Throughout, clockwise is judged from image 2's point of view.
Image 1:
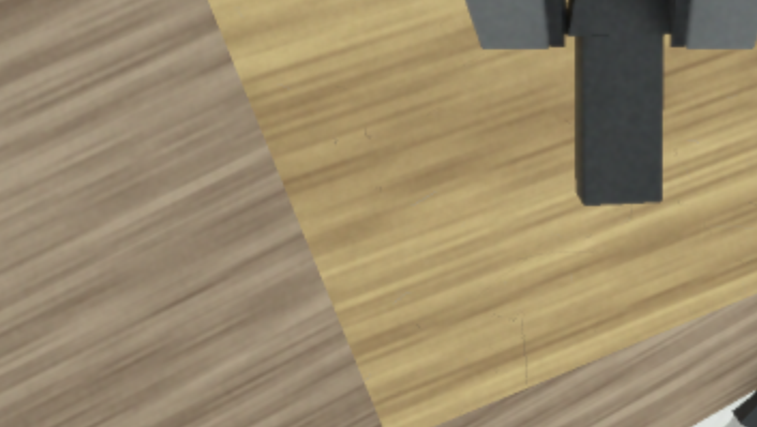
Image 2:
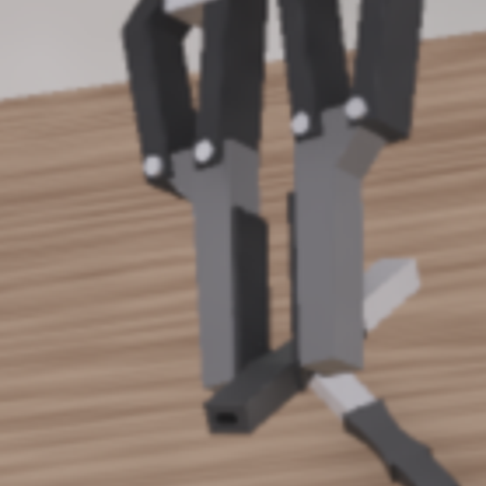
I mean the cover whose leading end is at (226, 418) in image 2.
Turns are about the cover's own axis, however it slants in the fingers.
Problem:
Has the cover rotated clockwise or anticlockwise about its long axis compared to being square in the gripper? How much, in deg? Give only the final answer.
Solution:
11° clockwise
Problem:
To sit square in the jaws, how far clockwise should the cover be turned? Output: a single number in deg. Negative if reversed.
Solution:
-11
